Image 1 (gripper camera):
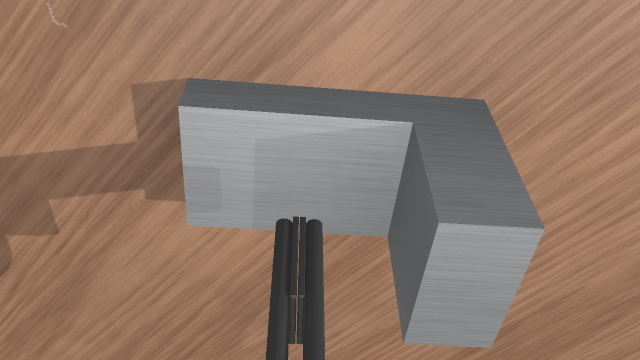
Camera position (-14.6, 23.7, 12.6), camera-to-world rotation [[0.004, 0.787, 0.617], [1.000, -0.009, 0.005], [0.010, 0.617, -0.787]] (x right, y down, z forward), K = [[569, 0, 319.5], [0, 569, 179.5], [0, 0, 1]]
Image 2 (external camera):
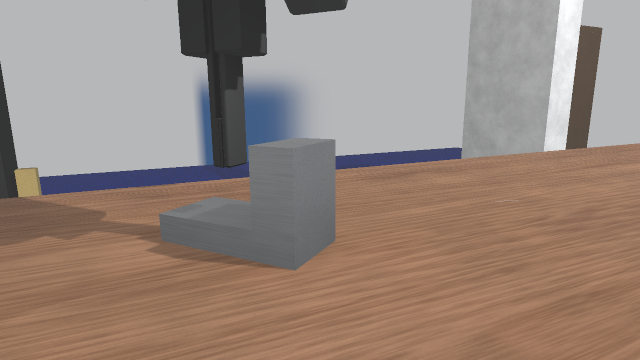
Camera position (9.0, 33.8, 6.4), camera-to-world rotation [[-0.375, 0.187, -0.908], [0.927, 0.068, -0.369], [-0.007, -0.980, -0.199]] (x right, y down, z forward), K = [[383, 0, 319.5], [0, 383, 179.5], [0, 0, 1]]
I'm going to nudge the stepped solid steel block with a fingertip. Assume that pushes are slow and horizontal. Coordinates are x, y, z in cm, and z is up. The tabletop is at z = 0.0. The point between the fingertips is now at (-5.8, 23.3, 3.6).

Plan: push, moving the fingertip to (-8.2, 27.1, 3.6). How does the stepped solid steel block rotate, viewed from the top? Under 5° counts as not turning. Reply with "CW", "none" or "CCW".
CW

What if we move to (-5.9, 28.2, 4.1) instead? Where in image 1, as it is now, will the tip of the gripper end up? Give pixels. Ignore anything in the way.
(528, 254)

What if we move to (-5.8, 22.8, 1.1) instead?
(279, 172)
